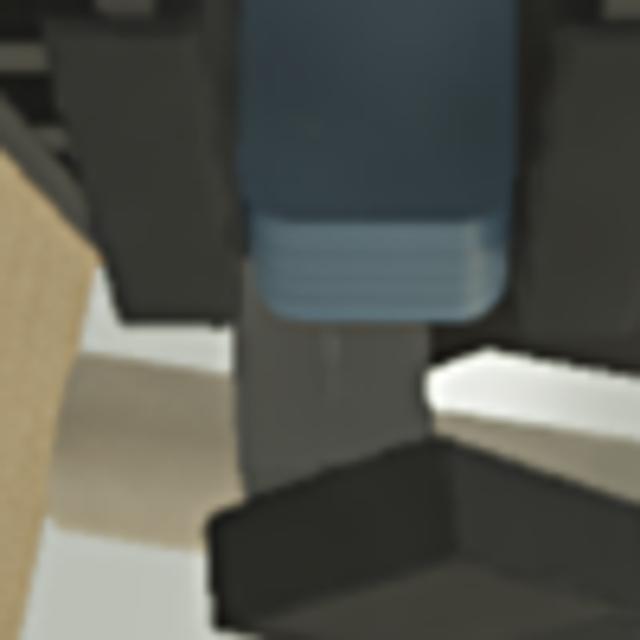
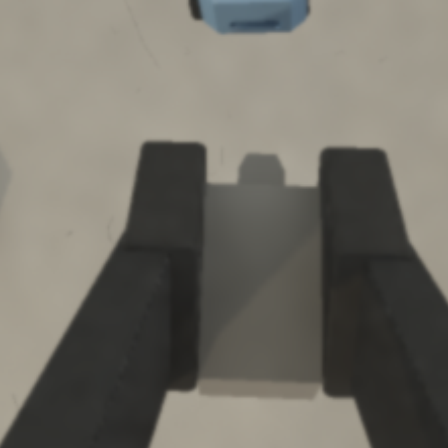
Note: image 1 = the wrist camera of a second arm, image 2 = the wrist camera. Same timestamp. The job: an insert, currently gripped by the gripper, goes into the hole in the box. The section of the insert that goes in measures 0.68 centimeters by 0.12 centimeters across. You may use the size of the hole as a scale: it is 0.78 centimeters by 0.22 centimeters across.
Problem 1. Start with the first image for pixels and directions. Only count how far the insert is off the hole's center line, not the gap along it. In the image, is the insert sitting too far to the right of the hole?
No
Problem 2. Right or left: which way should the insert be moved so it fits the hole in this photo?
right
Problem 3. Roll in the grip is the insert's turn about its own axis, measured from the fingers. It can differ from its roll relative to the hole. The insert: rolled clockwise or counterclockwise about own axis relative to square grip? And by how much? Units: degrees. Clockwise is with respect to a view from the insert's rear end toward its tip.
0 deg
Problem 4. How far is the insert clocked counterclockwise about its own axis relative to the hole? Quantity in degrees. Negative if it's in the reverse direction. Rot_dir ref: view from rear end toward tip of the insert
-5
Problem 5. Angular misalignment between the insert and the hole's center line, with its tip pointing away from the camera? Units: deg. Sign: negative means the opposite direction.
+1
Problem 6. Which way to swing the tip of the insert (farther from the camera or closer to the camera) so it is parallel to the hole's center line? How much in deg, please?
closer, 1 deg
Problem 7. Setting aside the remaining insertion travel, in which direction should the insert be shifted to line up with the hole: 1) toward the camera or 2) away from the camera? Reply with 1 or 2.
1
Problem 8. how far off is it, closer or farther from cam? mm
farther, 1 mm
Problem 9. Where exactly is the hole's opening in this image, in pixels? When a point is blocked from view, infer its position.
(344, 200)
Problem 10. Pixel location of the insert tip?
(327, 317)
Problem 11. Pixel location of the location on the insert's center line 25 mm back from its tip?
(336, 443)
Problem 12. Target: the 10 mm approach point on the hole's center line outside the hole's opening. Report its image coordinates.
(347, 266)
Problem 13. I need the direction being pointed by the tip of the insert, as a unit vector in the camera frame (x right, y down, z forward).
[-0.01, -0.29, -0.96]
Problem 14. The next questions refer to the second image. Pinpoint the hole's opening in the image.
(255, 24)
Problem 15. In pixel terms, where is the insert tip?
(261, 154)
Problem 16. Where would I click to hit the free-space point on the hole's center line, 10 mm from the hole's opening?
(255, 83)
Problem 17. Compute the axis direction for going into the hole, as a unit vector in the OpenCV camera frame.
[0.02, -0.89, 0.45]
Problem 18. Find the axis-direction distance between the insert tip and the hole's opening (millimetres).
21 mm
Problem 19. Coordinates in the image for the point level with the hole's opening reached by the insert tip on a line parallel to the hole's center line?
(261, 29)
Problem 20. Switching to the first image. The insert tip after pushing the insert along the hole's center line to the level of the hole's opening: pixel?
(316, 187)
